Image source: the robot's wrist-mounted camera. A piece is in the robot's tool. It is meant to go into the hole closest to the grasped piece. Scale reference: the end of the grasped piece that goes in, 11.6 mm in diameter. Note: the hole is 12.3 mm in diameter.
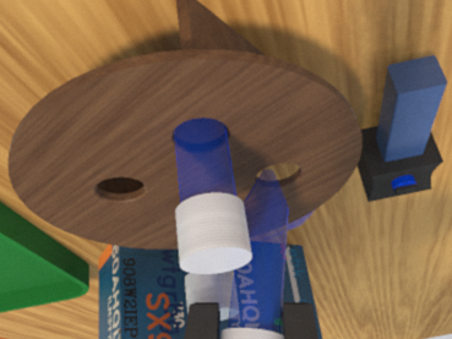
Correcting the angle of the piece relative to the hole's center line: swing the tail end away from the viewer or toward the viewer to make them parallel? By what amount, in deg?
2 degrees away
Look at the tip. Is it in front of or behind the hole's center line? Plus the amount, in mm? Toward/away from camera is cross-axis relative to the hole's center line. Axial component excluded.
4.3 mm in front
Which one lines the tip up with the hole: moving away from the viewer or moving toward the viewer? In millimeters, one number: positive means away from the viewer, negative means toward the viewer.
4.3
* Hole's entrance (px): [279, 176]
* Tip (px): [268, 172]
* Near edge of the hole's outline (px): [276, 165]
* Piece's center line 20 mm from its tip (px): [261, 243]
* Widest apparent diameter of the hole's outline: 46 px
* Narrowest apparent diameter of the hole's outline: 22 px
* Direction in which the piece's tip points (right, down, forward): [0.10, -0.88, 0.47]
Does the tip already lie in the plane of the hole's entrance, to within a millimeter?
Yes
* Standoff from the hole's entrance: 0.5 mm
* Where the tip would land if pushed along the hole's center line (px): [268, 170]
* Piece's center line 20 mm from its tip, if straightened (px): [282, 242]
